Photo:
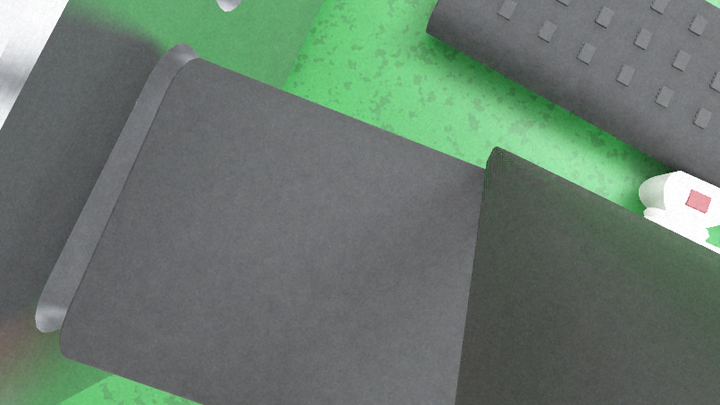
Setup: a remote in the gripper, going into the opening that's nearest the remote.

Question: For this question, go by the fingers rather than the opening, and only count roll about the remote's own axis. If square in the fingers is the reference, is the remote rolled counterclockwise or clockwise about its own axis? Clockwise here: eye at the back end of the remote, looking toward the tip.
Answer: clockwise

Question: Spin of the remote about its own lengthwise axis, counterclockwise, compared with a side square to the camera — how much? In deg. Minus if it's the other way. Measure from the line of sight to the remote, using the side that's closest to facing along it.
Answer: 3

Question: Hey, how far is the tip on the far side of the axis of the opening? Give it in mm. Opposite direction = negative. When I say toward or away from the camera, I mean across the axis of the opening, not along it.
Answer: -3.1

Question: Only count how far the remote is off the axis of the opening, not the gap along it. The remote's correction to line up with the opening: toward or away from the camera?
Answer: Away

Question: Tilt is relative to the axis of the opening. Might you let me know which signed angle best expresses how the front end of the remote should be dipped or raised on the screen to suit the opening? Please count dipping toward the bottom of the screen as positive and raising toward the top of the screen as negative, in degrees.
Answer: -2°

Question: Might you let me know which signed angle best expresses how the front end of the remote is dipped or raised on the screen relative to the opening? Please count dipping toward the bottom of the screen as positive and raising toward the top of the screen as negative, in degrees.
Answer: +2°

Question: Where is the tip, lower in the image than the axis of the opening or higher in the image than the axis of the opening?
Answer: lower

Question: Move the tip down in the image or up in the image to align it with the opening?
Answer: up

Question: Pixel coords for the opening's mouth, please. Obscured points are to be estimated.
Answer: (128, 185)

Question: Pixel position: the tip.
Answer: (143, 203)

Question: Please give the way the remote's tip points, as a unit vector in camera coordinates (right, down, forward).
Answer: [-0.93, -0.36, -0.08]

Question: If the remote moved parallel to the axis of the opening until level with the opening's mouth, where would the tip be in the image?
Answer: (114, 191)

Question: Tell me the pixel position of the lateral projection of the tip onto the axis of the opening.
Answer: (155, 196)

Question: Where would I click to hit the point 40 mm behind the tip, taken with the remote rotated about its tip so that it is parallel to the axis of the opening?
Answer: (395, 306)
